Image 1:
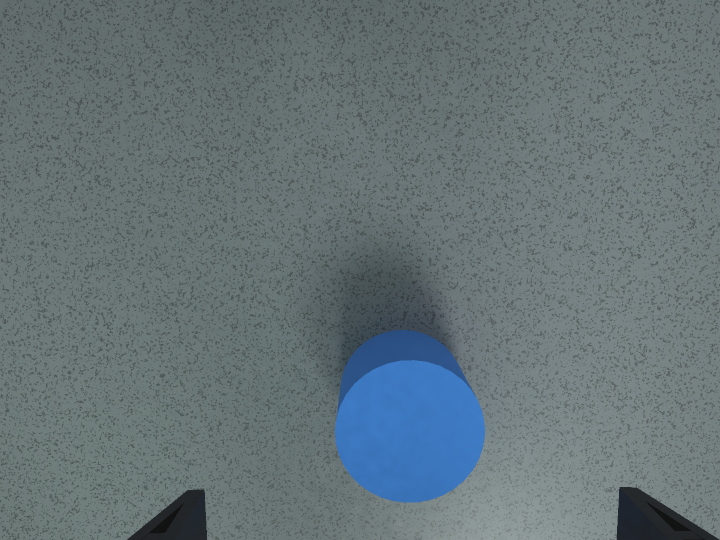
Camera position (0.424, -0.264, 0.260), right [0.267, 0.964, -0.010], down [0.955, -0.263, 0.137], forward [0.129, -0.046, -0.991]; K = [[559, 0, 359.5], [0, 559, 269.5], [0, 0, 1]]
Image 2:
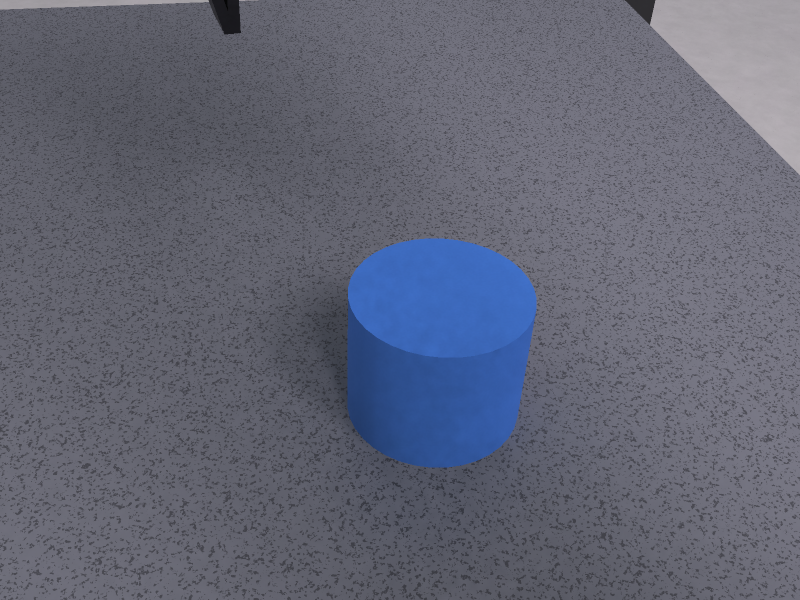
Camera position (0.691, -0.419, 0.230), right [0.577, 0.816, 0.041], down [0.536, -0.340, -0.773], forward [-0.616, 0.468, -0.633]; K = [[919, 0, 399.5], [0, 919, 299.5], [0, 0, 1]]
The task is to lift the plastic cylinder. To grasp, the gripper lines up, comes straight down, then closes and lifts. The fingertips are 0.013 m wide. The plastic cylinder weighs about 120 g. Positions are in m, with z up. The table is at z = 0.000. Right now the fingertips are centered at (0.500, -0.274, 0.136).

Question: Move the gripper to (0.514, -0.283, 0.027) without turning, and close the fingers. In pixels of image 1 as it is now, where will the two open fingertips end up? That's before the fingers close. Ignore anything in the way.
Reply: (266, 407) and (491, 406)

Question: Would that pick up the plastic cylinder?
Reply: Yes

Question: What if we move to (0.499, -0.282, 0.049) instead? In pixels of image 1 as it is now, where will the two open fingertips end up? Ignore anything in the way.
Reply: (248, 394) and (498, 392)

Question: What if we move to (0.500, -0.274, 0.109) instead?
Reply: (231, 462) and (576, 460)

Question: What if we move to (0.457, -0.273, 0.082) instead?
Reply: (215, 301) and (518, 298)
